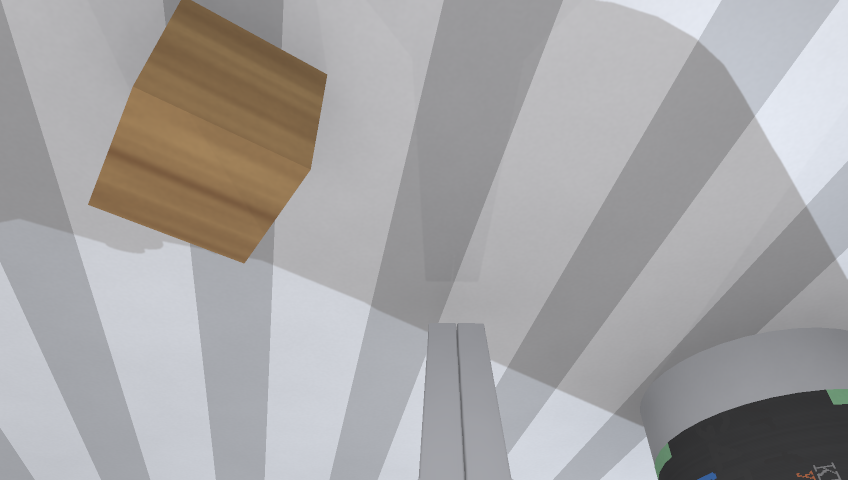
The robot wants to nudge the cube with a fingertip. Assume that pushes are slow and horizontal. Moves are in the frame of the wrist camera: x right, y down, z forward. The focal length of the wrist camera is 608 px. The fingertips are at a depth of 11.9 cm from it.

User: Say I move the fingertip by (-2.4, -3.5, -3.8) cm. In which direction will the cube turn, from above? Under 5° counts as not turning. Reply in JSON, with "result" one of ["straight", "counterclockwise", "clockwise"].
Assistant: {"result": "counterclockwise"}
